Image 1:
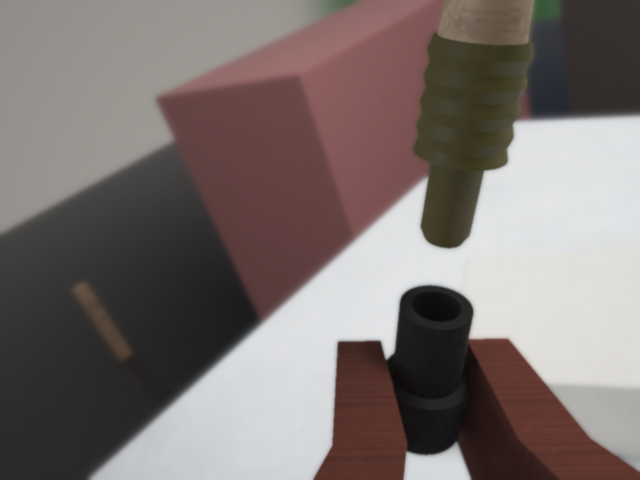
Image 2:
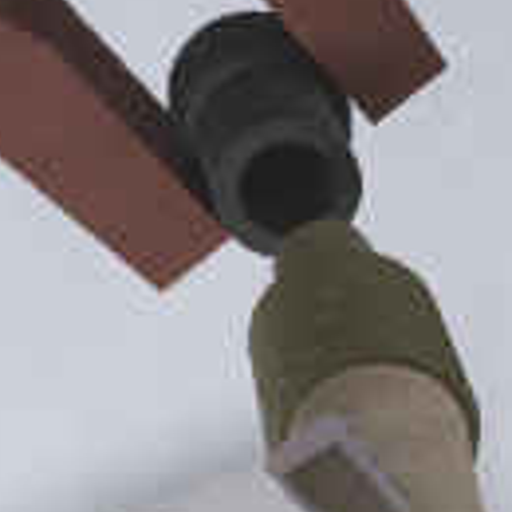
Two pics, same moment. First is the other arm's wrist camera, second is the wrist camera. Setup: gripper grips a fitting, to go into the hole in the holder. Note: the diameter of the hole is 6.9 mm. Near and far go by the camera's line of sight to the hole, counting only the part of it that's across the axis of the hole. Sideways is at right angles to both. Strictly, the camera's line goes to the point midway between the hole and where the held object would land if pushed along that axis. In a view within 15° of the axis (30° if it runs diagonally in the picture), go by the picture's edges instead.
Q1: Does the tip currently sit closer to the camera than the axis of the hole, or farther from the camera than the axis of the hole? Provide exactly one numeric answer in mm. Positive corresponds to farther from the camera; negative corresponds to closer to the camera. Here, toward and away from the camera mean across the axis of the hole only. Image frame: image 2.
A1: 1

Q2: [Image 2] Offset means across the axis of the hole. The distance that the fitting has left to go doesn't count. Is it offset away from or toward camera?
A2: Away

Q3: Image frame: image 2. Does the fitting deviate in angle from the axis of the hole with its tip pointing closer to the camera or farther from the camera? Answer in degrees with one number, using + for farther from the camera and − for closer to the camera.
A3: -1

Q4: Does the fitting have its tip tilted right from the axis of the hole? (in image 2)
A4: yes

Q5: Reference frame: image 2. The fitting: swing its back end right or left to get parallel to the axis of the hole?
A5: right
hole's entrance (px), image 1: [436, 305]
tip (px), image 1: [443, 238]
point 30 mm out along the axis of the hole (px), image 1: [469, 89]
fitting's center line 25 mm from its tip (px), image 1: [481, 38]
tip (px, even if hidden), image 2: [321, 258]
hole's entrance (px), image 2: [287, 189]
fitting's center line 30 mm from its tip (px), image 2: [390, 494]
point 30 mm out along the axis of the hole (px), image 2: [358, 373]
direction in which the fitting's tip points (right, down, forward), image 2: [0.04, -0.35, 0.94]
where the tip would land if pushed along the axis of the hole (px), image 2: [300, 204]
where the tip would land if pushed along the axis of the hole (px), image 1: [434, 299]
